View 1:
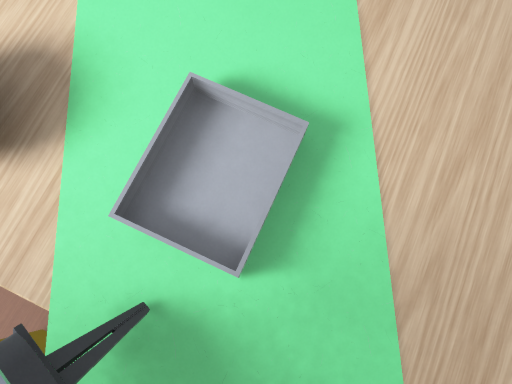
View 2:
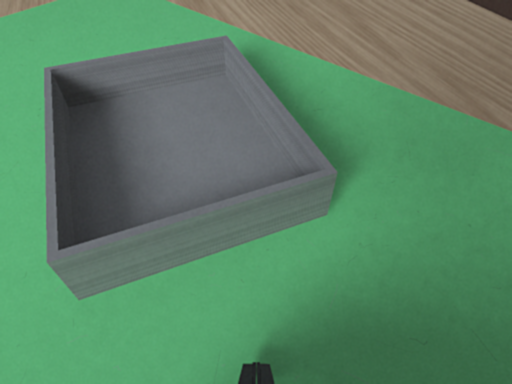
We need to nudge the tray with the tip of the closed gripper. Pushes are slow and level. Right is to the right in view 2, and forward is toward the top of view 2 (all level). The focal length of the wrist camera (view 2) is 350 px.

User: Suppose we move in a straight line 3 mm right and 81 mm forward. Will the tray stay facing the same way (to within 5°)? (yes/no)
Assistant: no
